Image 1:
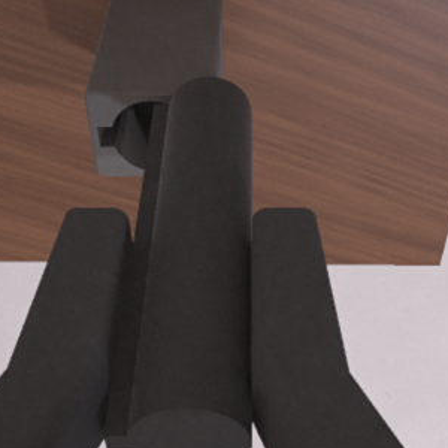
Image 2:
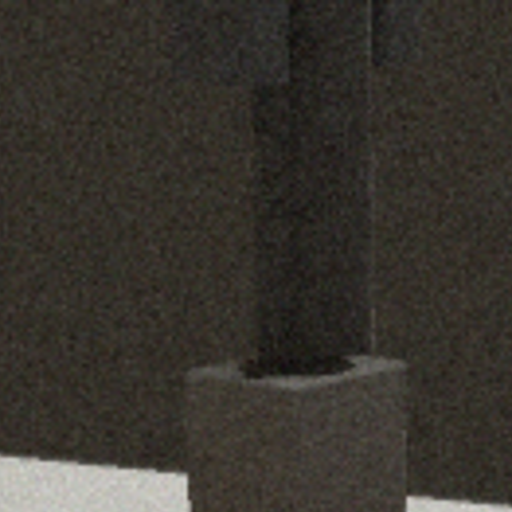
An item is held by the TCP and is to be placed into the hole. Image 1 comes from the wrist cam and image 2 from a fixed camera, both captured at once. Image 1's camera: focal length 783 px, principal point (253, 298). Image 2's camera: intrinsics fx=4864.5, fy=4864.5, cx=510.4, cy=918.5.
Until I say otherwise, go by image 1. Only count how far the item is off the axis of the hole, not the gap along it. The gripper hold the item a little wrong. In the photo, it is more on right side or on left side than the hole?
Right side

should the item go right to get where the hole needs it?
no

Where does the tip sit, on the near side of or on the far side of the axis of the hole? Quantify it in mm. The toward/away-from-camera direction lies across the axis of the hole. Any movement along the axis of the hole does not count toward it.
5.5 mm to the near side

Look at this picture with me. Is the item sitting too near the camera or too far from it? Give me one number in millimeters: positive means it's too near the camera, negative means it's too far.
+5.5 mm
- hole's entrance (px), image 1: (153, 137)
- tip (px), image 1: (210, 113)
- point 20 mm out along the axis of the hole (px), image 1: (140, 228)
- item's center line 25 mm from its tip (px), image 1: (202, 230)
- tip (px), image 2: (317, 348)
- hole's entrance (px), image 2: (295, 366)
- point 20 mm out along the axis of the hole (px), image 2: (291, 172)
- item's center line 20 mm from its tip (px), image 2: (314, 157)
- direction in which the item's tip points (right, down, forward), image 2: [0.00, 0.96, 0.29]
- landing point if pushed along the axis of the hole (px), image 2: (318, 349)
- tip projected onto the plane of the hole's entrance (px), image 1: (210, 113)
